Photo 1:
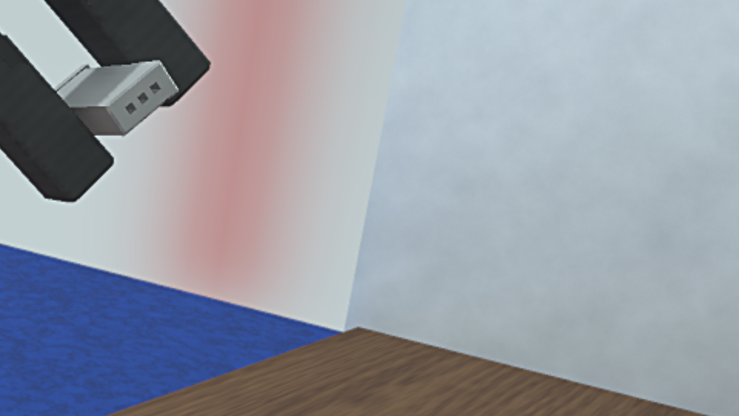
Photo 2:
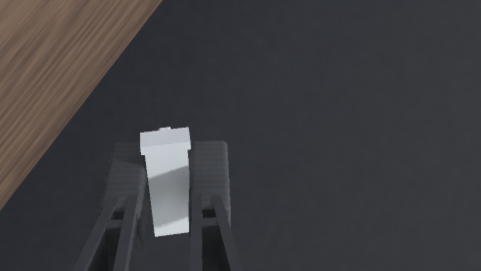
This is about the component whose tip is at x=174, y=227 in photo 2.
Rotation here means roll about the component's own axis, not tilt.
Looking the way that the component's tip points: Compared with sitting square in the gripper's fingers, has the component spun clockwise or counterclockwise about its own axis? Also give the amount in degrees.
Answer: 5.8 degrees counterclockwise

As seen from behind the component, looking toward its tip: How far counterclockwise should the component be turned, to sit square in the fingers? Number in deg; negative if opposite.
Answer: -5.8

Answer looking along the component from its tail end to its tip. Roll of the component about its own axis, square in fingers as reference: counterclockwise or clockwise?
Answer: counterclockwise

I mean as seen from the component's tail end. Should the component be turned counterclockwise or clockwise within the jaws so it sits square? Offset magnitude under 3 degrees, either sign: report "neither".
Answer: clockwise
